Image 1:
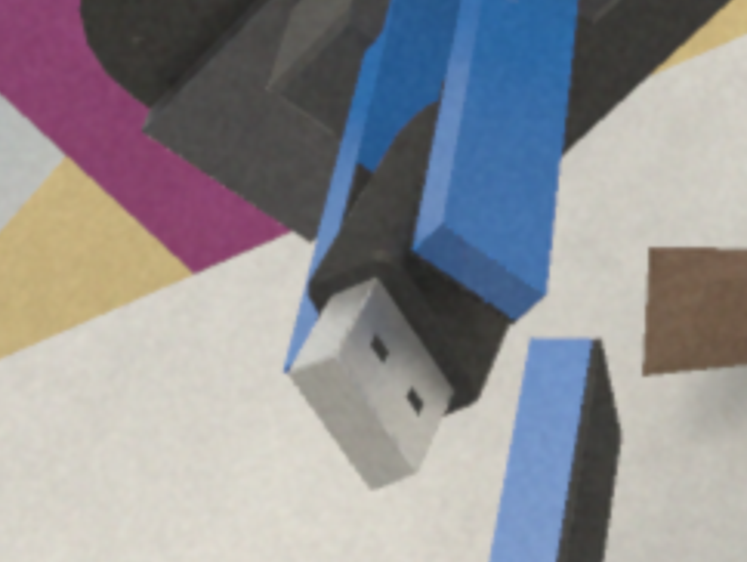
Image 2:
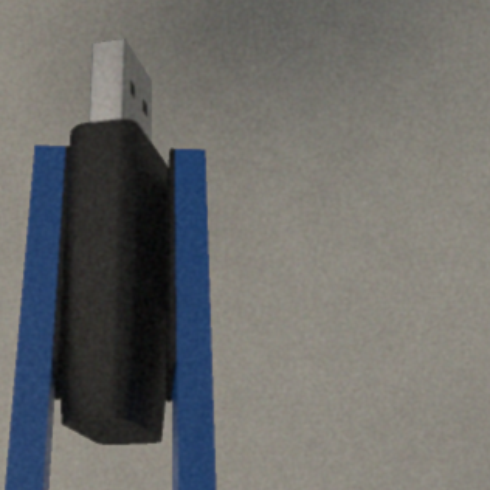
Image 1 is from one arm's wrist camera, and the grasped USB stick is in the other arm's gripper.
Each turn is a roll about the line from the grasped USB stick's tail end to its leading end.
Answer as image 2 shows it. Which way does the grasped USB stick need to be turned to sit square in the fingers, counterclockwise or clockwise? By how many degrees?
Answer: Clockwise, 19°

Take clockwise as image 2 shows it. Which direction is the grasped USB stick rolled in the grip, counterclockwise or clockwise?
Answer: Counterclockwise

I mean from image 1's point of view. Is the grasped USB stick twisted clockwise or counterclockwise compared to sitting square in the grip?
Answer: Clockwise

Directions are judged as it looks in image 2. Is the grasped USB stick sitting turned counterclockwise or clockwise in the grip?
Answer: Counterclockwise
